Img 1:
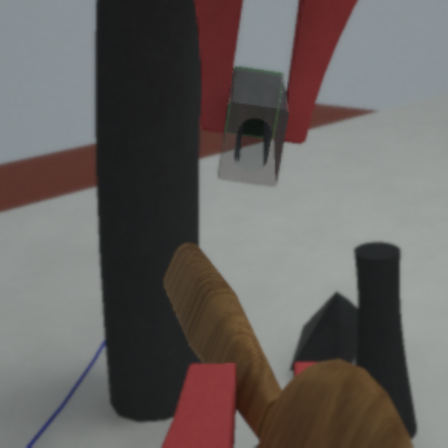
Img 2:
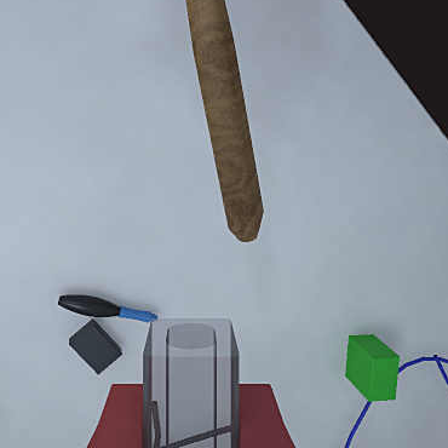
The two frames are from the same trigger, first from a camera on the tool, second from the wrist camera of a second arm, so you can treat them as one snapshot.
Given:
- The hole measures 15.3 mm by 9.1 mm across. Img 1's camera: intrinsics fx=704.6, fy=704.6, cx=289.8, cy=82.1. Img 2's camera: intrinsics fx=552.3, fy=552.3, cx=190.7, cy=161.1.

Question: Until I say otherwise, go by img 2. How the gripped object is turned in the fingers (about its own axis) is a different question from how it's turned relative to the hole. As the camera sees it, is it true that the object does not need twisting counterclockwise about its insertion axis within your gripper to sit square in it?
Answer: No

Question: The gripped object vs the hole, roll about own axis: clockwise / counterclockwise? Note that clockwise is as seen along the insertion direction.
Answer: clockwise

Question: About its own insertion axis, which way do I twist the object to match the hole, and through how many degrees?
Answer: Counterclockwise, through 17.5 degrees.

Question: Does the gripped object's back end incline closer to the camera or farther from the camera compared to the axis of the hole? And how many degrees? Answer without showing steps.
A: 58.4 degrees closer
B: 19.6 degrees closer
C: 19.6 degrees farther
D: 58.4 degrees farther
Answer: B

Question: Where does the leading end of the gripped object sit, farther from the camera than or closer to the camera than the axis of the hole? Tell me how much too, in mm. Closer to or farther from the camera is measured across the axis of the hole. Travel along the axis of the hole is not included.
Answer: farther, 30.2 mm
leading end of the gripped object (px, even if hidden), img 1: (181, 265)
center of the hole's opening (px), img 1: (252, 145)
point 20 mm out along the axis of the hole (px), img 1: (251, 175)
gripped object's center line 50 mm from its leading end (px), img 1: (217, 326)
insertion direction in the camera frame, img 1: [-0.04, -0.27, 0.96]
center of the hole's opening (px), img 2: (191, 335)
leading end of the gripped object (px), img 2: (249, 233)
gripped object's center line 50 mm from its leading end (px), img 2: (209, 23)
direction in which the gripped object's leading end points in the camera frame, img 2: [0.20, 0.93, 0.32]
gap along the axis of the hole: 15.0 mm
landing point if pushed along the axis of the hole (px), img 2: (249, 296)
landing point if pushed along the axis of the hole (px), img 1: (187, 237)

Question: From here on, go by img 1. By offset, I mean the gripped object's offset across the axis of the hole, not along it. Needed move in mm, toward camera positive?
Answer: 29.3 mm
